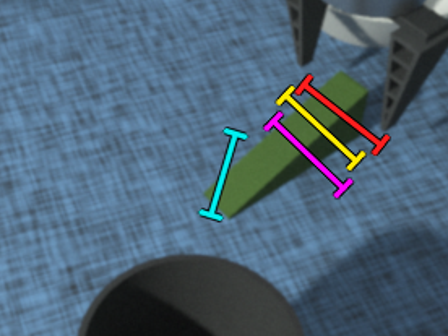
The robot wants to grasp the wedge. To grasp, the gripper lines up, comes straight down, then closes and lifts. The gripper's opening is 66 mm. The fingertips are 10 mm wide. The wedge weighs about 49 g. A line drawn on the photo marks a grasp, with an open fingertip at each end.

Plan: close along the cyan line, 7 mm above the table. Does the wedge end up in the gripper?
No.
